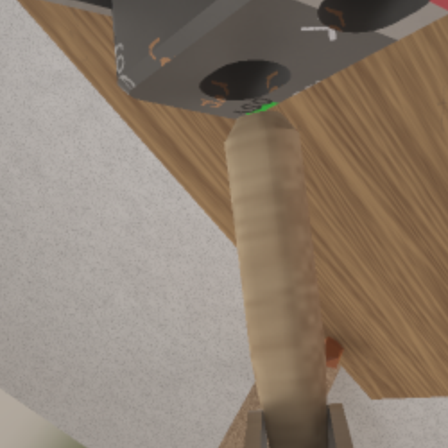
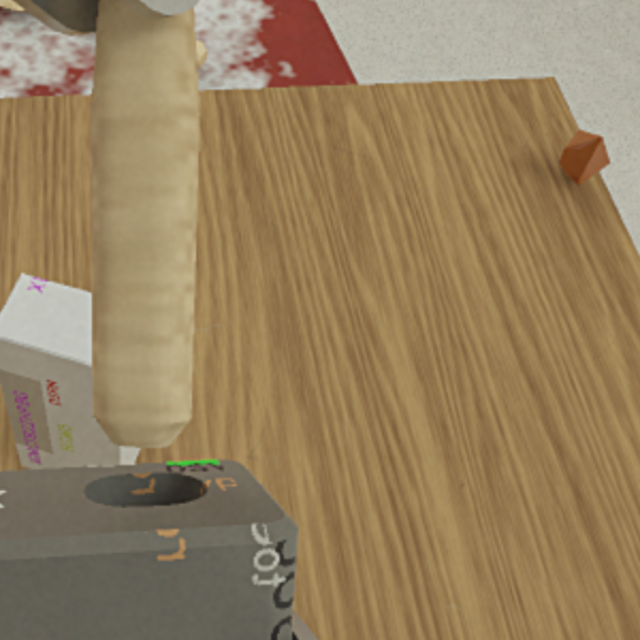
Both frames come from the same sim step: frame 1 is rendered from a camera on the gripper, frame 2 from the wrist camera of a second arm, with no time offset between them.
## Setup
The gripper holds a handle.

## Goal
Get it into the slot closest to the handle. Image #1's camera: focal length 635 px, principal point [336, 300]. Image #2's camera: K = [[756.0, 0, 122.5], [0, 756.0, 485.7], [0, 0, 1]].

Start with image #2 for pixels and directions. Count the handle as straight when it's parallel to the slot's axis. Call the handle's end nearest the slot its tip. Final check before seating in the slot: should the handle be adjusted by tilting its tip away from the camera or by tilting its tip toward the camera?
It should be adjusted by tilting its tip 4° away from the camera.
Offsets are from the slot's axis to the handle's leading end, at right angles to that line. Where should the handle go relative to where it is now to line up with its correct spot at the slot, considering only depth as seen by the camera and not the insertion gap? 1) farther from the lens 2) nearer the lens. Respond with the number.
2
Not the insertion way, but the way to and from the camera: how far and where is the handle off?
2 mm too far from the camera
